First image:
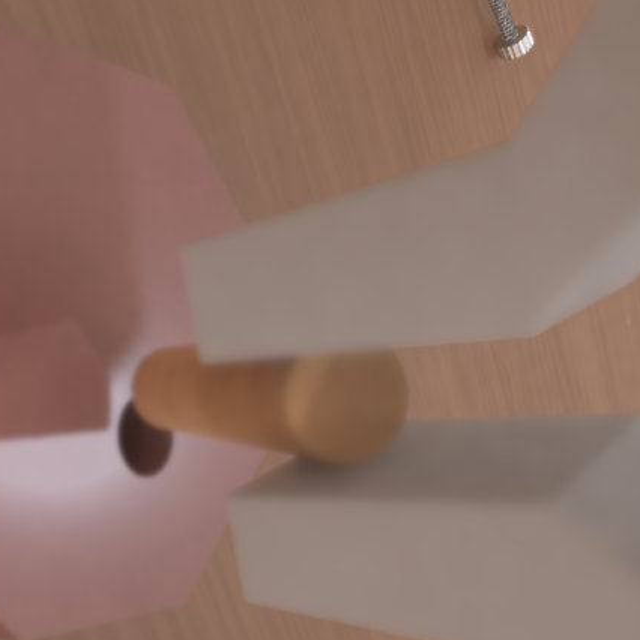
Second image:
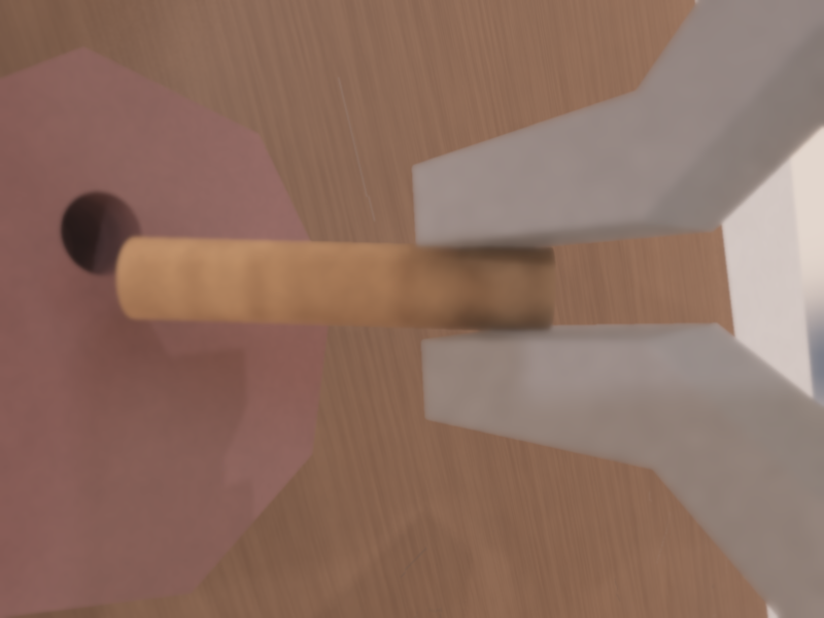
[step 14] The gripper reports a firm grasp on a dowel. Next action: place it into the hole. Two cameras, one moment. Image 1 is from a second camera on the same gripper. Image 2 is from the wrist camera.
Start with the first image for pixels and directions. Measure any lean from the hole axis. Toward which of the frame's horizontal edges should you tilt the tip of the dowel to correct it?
Toward the bottom edge
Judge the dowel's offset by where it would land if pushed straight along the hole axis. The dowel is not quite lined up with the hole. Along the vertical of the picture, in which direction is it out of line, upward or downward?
Upward
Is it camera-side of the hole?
Yes.
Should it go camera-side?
No.
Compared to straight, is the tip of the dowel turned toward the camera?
No
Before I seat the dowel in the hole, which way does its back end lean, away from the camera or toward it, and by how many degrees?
Toward the camera, by 35 degrees.
